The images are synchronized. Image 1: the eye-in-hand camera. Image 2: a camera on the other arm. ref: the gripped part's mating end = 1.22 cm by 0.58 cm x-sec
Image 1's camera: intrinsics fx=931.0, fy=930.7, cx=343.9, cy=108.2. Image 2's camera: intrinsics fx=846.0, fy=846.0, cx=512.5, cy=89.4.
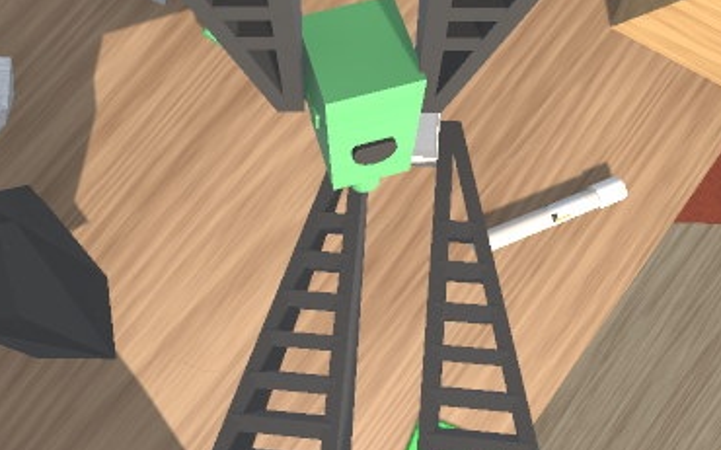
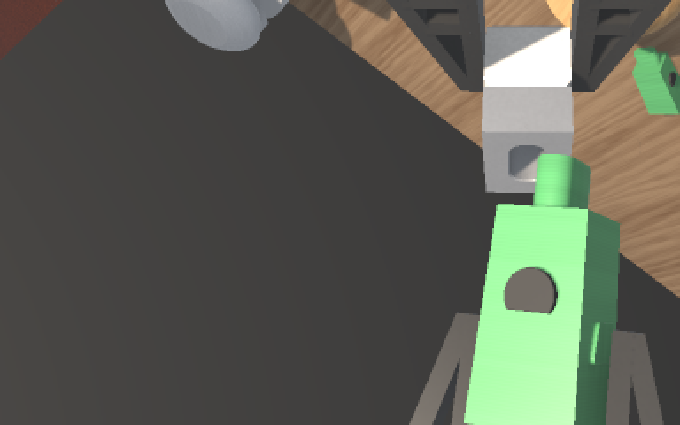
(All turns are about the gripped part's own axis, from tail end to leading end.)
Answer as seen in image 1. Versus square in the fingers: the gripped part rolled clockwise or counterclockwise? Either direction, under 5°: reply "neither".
counterclockwise

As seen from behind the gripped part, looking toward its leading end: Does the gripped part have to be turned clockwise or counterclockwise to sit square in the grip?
clockwise

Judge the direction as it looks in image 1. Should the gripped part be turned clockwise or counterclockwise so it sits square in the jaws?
clockwise

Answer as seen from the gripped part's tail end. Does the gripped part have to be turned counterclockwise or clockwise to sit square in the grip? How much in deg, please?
clockwise, 17°
